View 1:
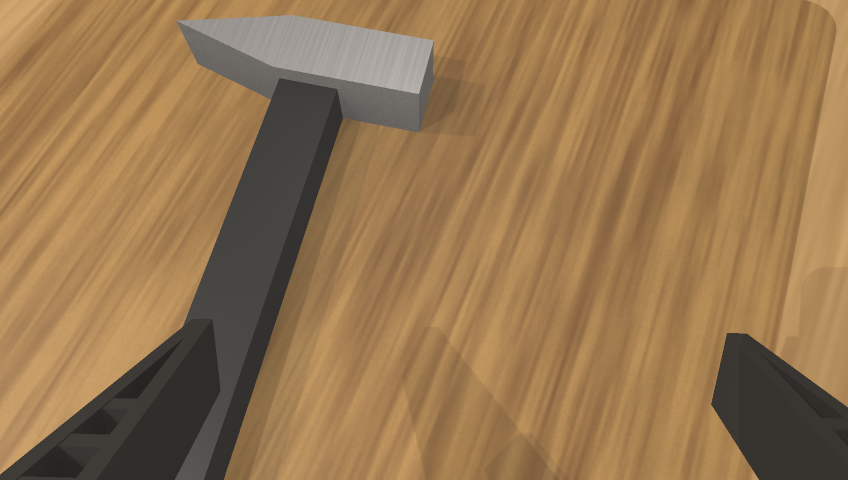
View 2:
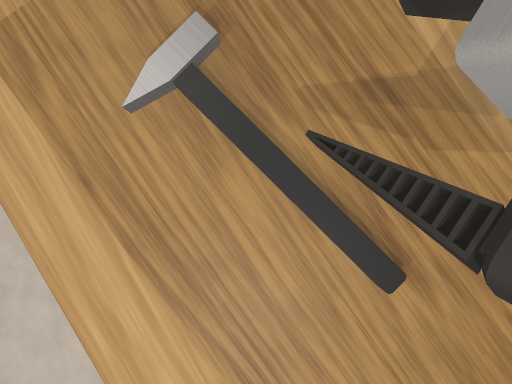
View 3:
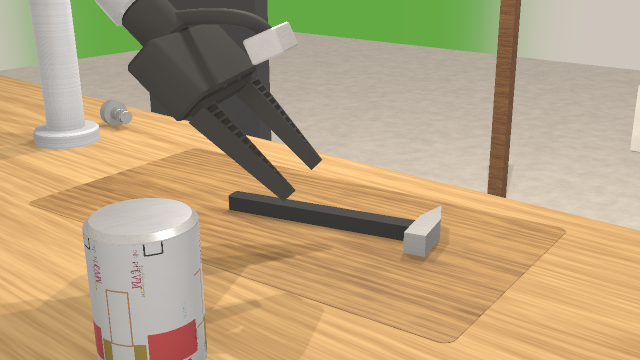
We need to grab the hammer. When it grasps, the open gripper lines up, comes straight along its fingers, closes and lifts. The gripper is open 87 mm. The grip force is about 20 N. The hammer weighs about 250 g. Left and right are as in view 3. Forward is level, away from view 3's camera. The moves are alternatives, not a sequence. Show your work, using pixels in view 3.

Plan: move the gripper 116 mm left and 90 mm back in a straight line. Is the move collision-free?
Path of the gripper's tip: [304, 179] to [157, 216]
Height above the table: 69 mm to 69 mm
Nothing is in the way.
Answer: Yes

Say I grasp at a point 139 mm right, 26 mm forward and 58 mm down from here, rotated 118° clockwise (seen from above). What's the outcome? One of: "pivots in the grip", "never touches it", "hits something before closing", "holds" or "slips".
Open fingertips: [412, 215] and [488, 237]
Their height above the table: 11 mm
Way in: clear.
The fingers overlap it by 20 mm from their tips.
Width at the pads: 14 mm
Once gripped, the pads press on it about 15° from head-on.
Weight: about 250 g
Center of mass: [409, 229]
The pads can hold that.
Answer: holds

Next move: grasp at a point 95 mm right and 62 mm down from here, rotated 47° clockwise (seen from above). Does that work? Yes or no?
Open fingertips: [366, 250] and [443, 232]
Their height above the table: 7 mm
Way in: a finger hits the hammer at [431, 210].
Answer: No
